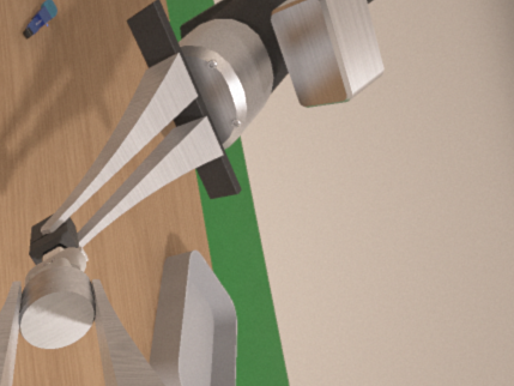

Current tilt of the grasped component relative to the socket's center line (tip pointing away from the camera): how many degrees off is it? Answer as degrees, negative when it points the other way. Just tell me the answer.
0

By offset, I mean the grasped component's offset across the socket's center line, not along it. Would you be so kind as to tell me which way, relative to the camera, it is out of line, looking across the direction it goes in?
Toward the camera

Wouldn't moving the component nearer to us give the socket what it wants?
No

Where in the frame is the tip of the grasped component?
[54, 255]

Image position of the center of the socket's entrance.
[54, 253]

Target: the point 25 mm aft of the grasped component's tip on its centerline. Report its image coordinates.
[55, 281]

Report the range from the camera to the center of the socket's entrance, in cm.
18.7 cm

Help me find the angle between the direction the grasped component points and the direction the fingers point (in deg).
1

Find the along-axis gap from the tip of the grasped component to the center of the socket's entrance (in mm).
6

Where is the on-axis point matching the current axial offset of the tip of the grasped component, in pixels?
[55, 258]

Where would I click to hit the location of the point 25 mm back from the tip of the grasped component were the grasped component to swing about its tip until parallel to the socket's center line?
[55, 281]

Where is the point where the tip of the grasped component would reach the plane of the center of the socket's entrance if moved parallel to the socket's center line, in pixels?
[54, 250]
